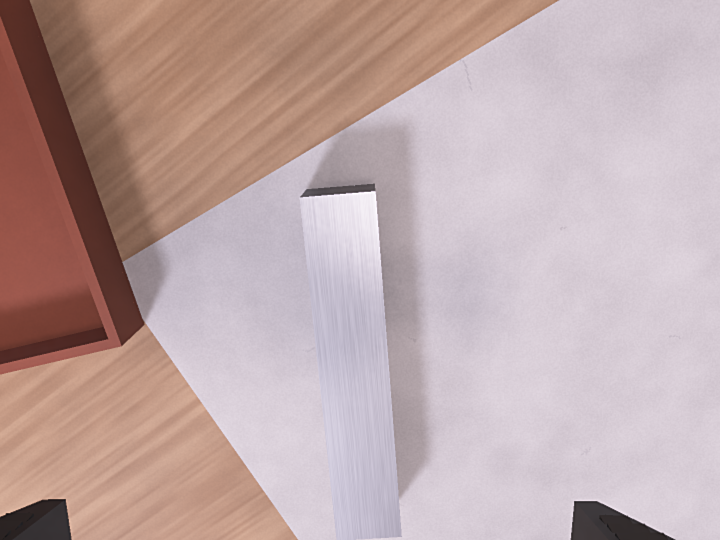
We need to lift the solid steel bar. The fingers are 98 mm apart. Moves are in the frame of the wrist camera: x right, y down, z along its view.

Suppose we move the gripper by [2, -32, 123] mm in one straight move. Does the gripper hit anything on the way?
No.

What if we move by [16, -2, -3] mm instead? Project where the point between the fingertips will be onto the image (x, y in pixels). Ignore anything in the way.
[403, 533]

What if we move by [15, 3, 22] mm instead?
[389, 510]

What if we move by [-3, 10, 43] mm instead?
[320, 507]

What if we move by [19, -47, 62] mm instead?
[398, 288]

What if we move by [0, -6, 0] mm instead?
[319, 508]
